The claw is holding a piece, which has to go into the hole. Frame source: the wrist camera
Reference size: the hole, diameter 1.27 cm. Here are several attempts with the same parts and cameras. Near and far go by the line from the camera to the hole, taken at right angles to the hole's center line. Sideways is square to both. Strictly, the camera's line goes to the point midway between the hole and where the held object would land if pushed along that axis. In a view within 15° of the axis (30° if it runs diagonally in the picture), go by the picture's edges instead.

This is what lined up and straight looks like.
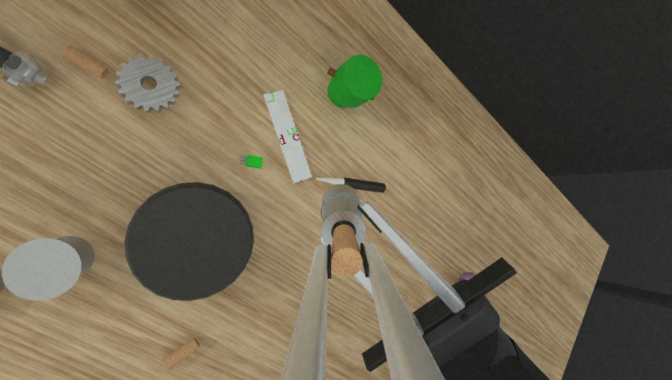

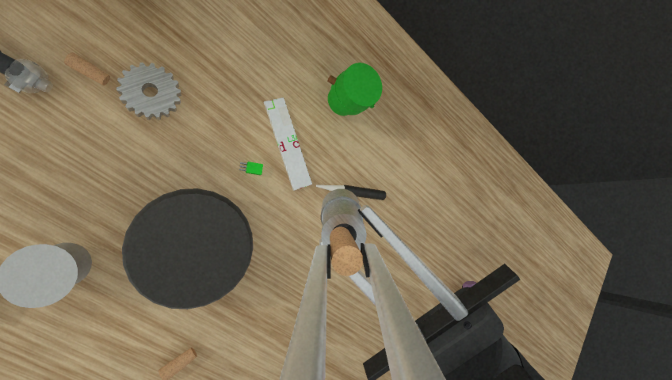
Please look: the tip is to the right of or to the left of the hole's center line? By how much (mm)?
Left, 2 mm
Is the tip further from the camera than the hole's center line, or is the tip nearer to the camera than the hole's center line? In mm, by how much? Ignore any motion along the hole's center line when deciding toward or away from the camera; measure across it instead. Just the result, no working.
0 mm
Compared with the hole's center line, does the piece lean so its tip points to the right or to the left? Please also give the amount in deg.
Left, 4.1°
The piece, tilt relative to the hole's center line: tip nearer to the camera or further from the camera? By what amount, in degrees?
Further, 1.4°
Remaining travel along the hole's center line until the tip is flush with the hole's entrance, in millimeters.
1 mm

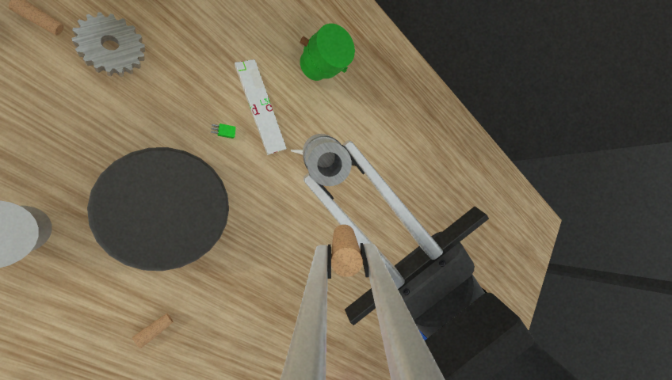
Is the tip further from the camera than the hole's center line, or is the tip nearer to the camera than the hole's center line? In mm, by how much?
Further, 33 mm
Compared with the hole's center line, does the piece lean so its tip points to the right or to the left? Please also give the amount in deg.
Right, 5.7°
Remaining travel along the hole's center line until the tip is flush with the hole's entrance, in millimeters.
Can't tell exactly from nearly end-on: about 0 to 17 mm. A side view would settle it.

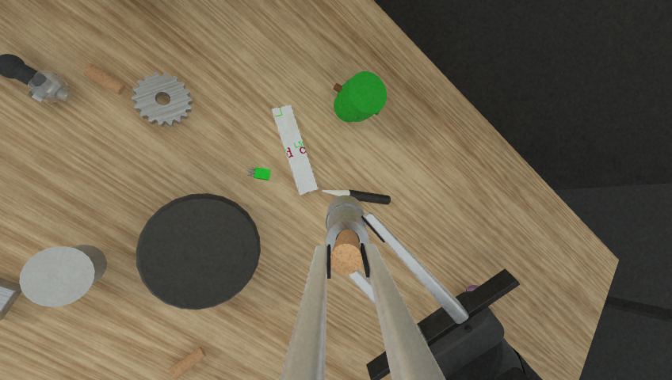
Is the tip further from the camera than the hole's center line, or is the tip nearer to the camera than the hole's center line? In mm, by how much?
Nearer, 4 mm
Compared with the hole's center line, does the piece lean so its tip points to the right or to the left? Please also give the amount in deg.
Right, 2.3°
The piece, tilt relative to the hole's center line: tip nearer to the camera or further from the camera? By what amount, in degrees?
Further, 5.8°
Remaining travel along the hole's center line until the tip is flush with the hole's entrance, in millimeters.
8 mm

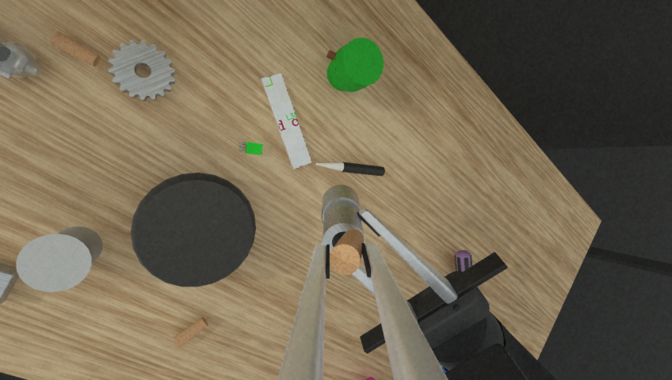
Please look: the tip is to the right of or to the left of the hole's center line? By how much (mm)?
Right, 5 mm
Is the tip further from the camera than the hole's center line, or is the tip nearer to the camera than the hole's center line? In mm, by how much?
Nearer, 6 mm
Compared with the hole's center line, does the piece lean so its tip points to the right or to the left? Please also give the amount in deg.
Right, 9.4°
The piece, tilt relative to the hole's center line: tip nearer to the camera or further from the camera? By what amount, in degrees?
Further, 14.5°
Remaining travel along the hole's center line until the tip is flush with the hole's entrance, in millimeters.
9 mm

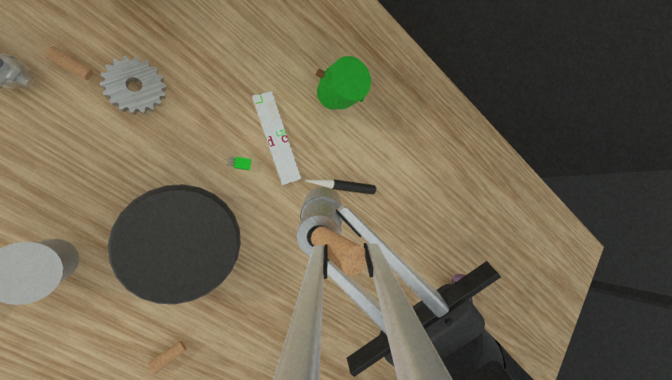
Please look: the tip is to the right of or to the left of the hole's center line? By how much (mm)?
Right, 1 mm
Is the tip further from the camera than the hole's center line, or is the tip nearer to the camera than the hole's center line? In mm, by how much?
Nearer, 1 mm
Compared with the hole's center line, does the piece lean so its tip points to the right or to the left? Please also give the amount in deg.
Left, 28.4°
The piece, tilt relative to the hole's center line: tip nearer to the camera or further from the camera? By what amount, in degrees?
Further, 4.0°
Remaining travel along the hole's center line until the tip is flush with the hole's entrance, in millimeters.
3 mm
